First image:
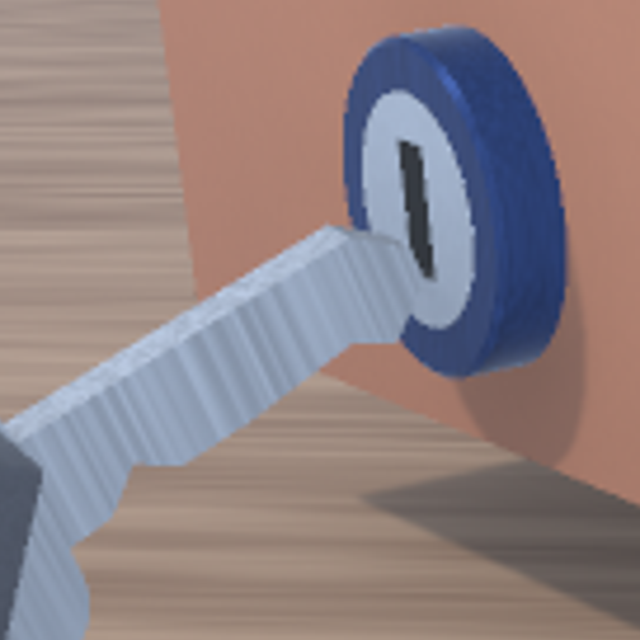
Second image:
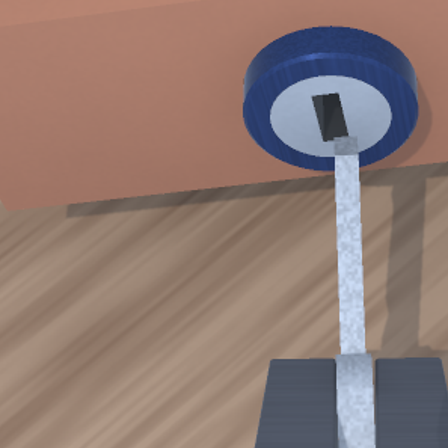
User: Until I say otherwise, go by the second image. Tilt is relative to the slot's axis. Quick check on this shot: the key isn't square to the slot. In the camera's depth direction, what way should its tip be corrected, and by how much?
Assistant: Away from the camera, 21°

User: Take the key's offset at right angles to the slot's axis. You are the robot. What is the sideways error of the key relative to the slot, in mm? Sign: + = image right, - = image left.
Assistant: +1.6 mm

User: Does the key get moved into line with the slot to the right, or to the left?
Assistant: left

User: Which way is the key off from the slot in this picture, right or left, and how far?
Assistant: Right, 1.6 mm

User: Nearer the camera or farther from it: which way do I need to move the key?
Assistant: Nearer the camera.

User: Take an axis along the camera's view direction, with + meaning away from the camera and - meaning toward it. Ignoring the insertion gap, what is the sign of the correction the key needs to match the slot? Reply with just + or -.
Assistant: -

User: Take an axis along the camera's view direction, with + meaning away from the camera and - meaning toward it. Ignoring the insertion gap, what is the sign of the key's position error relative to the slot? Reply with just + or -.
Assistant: +

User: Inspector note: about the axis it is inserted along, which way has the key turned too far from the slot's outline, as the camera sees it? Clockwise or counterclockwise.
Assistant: clockwise

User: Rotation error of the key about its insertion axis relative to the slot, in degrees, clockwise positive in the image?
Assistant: +8

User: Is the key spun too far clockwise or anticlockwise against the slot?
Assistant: clockwise
